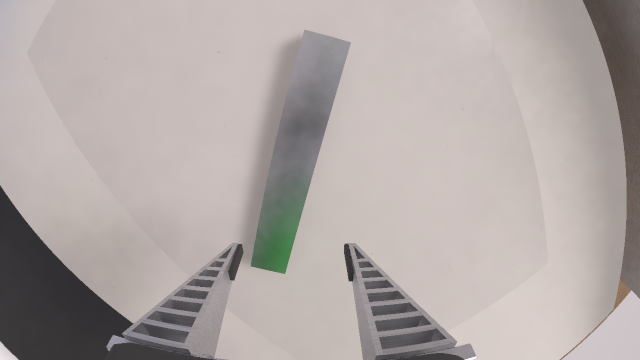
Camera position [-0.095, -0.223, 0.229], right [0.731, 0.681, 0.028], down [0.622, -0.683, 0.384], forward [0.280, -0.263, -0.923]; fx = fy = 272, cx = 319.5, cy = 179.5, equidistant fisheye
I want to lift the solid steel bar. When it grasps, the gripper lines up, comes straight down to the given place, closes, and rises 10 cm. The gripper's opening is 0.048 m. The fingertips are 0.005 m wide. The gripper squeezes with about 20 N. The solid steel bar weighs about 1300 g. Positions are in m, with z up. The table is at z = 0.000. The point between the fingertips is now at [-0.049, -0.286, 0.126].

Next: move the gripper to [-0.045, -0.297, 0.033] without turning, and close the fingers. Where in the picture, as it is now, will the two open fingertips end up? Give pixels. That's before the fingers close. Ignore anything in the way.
[265, 188] and [325, 187]

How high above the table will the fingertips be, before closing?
0.033 m

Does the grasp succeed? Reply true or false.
false

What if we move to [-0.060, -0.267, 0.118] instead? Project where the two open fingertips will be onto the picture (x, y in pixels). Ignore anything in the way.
[251, 200] and [355, 199]

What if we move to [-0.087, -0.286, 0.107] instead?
[194, 181] and [284, 180]

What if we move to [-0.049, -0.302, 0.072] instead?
[247, 212] and [318, 212]

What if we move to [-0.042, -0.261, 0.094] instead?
[292, 193] and [379, 191]

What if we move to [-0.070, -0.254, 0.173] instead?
[209, 237] and [393, 236]

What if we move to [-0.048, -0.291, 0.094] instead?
[251, 220] and [333, 220]

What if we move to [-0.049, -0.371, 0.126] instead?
[176, 317] and [244, 325]
